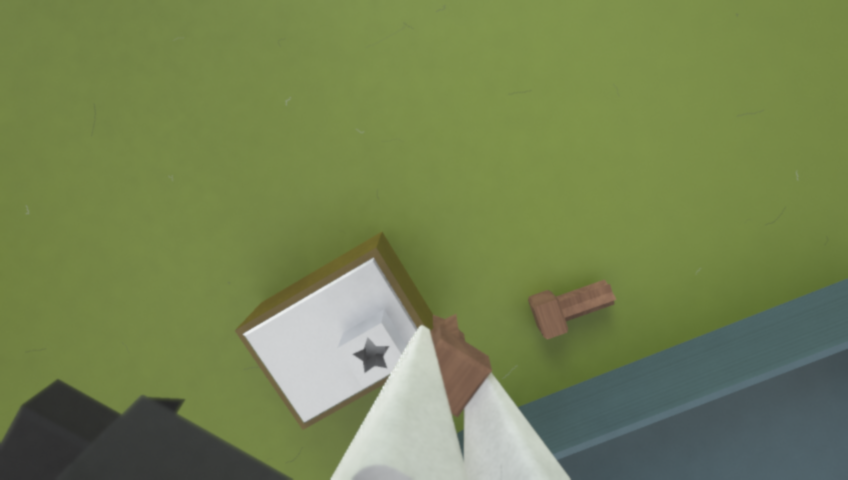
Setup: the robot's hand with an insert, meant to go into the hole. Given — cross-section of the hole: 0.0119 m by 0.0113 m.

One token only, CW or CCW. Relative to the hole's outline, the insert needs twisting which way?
CW
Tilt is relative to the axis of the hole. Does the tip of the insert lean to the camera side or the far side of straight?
It leans to the camera side, by 3°.
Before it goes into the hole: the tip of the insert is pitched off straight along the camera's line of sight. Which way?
Toward the lens
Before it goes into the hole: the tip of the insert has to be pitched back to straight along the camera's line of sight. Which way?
Away from the lens
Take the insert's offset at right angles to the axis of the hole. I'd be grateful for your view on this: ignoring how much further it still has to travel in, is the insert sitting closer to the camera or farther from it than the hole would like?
closer
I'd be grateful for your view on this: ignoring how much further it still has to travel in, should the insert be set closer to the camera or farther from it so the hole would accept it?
farther
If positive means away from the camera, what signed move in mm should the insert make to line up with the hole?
+16.3 mm
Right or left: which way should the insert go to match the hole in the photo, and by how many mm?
Left, 20.5 mm
